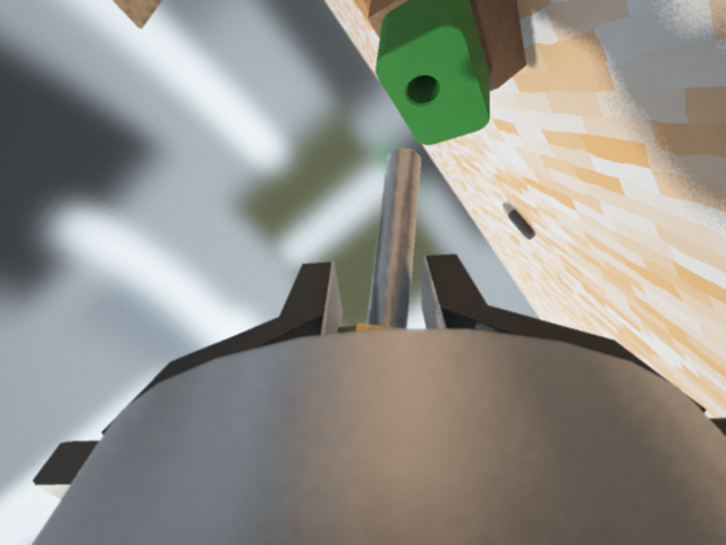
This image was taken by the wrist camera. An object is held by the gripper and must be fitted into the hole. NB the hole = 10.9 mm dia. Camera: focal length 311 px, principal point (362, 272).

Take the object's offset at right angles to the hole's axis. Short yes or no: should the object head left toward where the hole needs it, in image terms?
No
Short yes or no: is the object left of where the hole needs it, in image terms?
Yes
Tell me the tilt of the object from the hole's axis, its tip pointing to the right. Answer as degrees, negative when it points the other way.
0
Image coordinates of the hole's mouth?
(423, 91)
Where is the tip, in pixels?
(404, 157)
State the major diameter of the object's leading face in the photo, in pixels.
27 px
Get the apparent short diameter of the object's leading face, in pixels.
17 px
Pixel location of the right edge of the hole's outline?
(439, 91)
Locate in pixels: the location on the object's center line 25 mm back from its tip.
(396, 231)
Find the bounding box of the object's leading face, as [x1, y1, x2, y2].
[390, 148, 417, 165]
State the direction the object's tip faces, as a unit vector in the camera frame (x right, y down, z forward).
[0.12, -0.95, 0.29]
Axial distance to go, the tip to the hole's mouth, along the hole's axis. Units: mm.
26.7 mm
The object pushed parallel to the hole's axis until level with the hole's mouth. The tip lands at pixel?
(410, 90)
